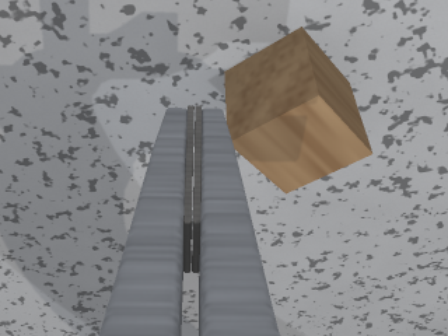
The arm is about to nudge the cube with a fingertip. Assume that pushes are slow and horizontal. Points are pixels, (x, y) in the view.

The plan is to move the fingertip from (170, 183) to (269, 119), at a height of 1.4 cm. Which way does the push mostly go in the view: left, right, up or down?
right

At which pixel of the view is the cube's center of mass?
(293, 110)

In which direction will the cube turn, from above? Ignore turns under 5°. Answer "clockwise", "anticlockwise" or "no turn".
no turn
